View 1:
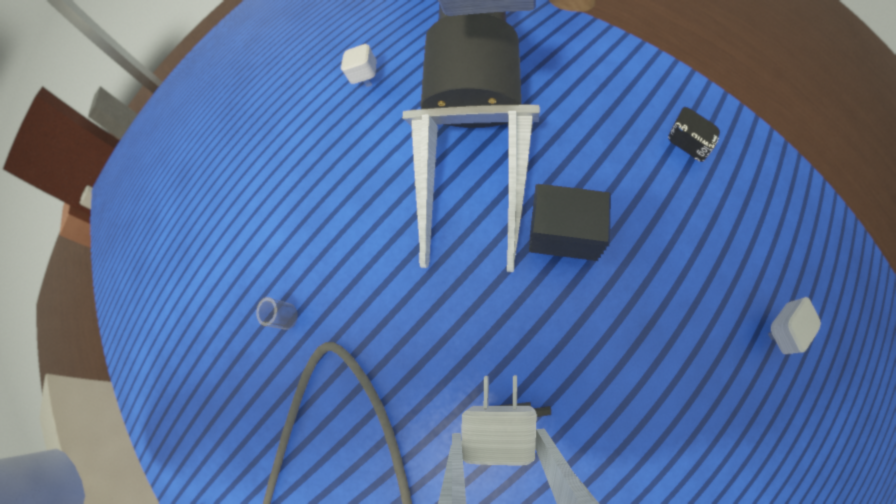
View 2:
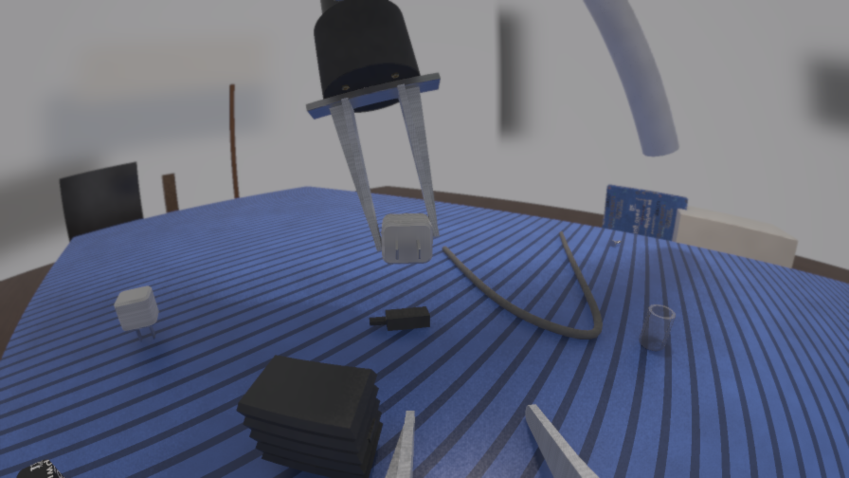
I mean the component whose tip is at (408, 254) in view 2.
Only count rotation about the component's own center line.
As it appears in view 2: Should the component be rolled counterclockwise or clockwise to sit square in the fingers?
Counterclockwise
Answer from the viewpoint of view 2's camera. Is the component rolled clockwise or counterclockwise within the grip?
Clockwise
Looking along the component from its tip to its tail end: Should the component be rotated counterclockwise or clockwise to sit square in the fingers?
Counterclockwise
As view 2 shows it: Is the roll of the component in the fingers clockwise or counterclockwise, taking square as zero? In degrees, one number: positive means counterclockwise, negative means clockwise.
-12.4
